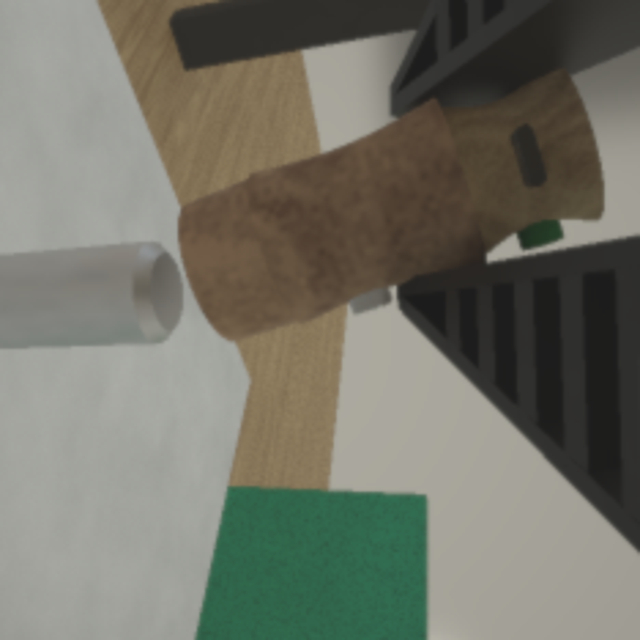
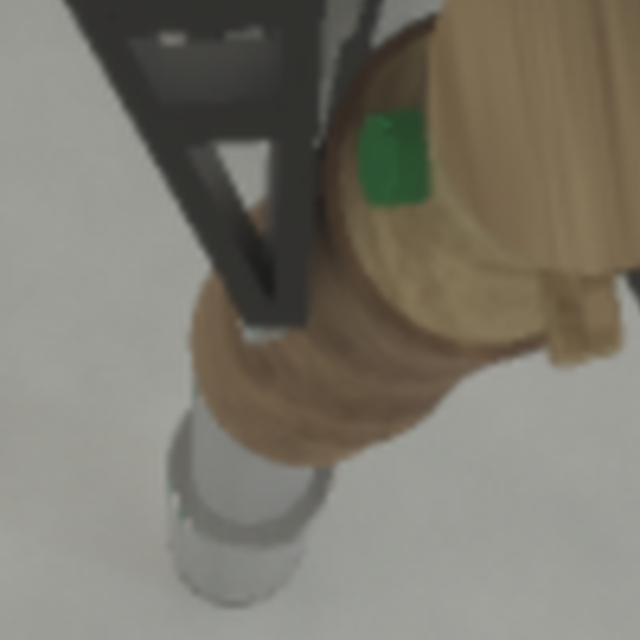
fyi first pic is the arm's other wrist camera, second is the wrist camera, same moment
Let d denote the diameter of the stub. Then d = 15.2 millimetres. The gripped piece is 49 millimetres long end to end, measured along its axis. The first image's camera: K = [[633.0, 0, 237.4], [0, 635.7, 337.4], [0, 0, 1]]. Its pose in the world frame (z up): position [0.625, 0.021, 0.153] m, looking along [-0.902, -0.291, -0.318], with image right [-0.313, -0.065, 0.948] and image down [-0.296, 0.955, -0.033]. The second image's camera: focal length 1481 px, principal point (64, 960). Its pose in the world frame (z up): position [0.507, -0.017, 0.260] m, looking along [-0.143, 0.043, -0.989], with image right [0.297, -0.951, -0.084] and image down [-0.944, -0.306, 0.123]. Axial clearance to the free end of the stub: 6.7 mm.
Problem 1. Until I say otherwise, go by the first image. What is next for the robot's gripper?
Swing the gripped piece's back end 14.9 degrees toward the bottom of the picture, pivoting on its leading end. Move the gripped piece 2.3 mm toward the bottom of the picture and 1.1 mm nearer to the camera. Then guide it straight on.
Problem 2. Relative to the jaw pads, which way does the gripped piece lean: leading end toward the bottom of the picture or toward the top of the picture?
down
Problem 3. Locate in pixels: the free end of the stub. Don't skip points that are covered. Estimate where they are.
(168, 291)
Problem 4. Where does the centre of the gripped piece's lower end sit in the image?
(212, 273)
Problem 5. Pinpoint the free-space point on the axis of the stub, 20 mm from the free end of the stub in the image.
(300, 283)
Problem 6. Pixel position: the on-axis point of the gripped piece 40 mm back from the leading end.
(495, 170)
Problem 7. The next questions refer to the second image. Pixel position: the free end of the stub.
(272, 358)
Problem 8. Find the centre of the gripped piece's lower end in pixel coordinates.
(303, 346)
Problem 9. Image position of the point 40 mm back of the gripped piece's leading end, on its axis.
(515, 158)
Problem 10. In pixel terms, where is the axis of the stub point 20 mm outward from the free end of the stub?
(285, 288)
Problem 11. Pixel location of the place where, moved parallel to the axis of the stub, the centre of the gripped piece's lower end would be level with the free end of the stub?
(297, 367)
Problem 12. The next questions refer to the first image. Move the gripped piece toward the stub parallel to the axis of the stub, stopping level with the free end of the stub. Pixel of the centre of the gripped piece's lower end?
(170, 276)
